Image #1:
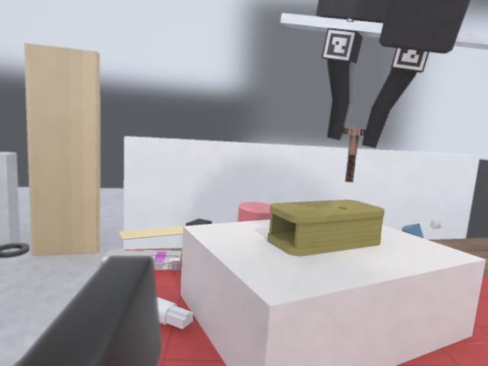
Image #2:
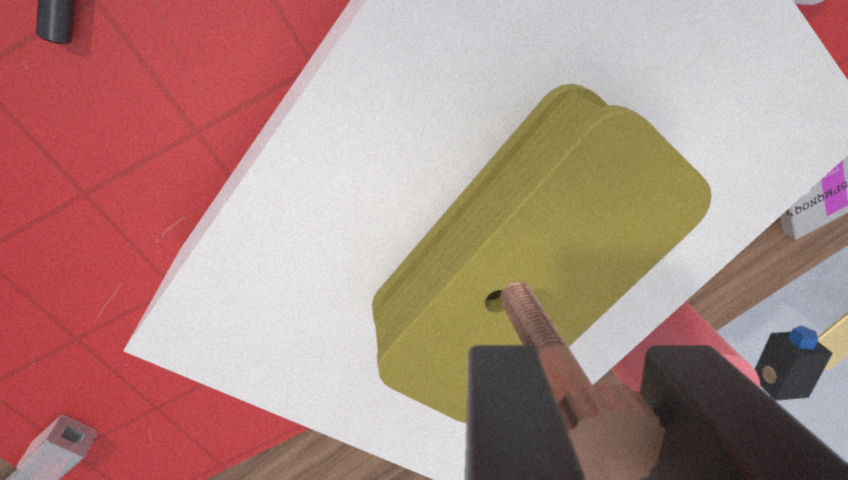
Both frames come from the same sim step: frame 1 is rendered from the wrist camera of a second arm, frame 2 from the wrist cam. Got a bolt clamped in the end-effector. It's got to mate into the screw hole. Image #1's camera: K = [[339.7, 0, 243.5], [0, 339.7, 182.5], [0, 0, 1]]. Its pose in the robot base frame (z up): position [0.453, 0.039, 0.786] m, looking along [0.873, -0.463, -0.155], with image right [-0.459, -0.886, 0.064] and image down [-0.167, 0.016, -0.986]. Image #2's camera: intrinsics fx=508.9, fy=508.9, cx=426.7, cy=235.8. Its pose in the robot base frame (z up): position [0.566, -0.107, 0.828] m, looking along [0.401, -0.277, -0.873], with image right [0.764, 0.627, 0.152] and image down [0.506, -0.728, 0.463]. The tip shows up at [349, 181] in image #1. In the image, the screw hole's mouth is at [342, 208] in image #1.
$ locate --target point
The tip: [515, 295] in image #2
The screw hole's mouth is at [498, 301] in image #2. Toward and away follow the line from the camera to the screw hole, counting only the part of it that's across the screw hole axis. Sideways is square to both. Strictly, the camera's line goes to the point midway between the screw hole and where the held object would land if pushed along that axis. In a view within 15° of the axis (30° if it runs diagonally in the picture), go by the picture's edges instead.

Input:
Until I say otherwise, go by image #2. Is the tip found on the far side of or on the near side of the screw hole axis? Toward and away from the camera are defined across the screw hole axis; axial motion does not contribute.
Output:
Near side

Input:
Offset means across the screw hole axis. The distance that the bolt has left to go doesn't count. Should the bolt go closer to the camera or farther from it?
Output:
Farther

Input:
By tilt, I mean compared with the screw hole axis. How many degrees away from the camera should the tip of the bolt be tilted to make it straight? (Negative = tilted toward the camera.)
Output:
-3.0°

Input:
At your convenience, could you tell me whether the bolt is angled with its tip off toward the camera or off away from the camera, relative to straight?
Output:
Away
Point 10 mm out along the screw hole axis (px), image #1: [343, 194]
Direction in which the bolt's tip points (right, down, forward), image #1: [-0.05, 0.98, 0.21]
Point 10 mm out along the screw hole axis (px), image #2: [510, 328]
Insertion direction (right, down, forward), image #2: [-0.15, -0.46, 0.87]
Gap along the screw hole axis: 2.2 cm
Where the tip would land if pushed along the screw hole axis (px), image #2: [484, 237]
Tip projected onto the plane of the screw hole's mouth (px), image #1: [345, 213]
